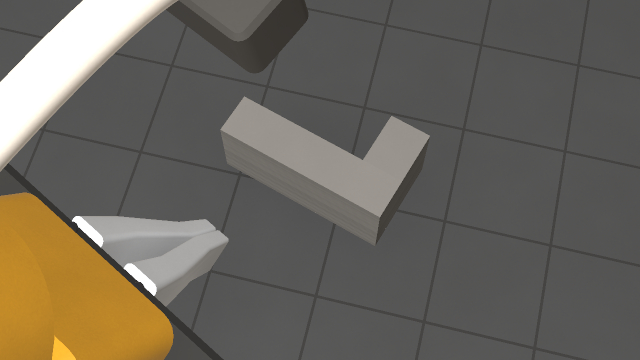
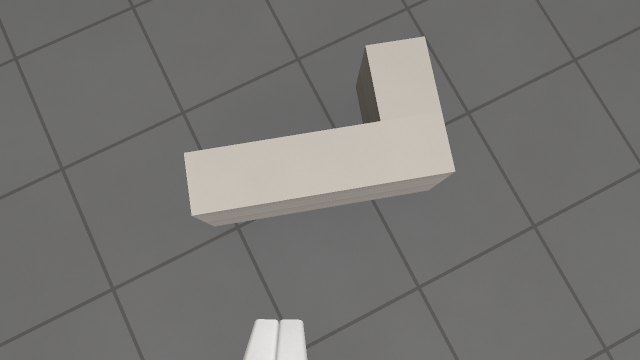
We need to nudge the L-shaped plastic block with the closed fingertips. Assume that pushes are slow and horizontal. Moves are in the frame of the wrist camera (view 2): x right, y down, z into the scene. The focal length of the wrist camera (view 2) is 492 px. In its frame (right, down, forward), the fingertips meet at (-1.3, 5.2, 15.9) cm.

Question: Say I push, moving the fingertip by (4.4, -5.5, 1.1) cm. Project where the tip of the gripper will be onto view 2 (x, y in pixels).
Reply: (409, 170)

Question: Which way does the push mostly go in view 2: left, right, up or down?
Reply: up

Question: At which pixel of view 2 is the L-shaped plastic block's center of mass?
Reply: (337, 154)

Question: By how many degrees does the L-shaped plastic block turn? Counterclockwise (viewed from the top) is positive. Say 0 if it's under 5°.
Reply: 16

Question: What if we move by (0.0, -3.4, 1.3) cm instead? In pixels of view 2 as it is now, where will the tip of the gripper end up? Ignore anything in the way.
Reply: (282, 232)
